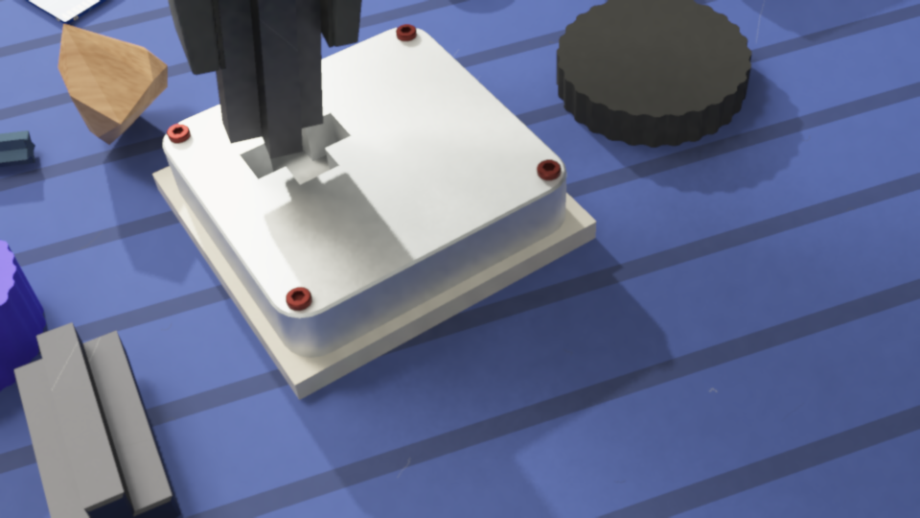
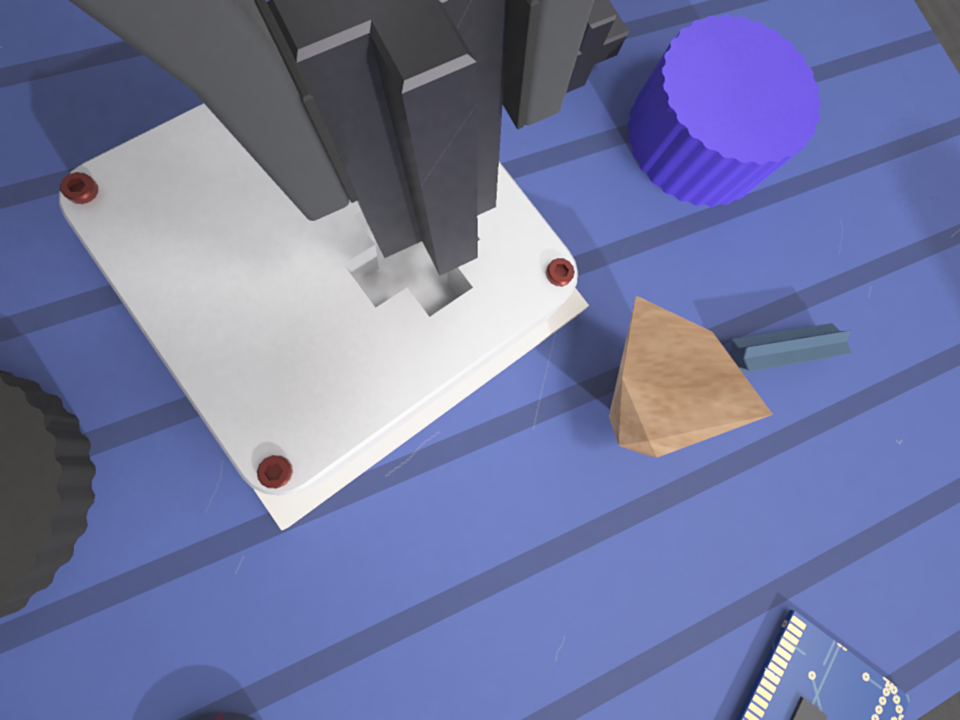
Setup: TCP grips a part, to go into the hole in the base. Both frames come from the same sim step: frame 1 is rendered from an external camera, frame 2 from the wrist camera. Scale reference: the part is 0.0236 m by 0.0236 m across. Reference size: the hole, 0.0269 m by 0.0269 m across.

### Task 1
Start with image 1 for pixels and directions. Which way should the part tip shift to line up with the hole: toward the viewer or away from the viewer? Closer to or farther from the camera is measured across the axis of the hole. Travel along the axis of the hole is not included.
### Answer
away
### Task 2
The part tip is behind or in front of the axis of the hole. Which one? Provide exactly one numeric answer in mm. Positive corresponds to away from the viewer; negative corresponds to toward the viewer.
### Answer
-1.9
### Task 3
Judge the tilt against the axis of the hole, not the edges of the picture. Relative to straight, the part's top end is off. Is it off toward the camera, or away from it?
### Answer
toward
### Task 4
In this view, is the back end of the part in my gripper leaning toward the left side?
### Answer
No
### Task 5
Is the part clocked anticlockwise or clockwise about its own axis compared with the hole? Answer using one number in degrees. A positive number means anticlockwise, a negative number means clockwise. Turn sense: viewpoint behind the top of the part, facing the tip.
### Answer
-11
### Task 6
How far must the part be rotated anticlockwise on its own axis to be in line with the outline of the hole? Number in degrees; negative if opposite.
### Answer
11
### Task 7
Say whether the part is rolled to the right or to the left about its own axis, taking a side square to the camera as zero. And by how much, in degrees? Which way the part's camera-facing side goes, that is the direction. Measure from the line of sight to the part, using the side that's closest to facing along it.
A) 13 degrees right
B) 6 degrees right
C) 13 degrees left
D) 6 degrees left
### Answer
A
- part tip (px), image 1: x=273, y=125
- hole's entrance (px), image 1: x=295, y=145
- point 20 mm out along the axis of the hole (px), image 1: x=281, y=84
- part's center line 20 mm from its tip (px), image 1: x=268, y=62
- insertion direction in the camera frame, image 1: [0.06, 0.65, 0.75]
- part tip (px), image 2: x=432, y=216
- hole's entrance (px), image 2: x=413, y=251
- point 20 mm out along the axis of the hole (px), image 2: x=414, y=204
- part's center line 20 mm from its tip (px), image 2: x=420, y=154
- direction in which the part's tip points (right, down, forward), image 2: [0.00, 0.21, 0.98]
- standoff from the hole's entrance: 9.7 mm
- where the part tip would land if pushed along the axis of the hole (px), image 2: x=430, y=238
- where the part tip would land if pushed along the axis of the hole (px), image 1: x=280, y=153
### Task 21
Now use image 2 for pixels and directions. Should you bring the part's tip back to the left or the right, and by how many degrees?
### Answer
The left, 8°
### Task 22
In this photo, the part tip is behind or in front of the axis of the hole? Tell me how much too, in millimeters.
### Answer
3.2 mm behind
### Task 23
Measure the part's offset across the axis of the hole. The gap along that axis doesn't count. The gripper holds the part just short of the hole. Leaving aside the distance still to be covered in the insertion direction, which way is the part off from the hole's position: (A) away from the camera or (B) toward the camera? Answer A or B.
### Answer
A
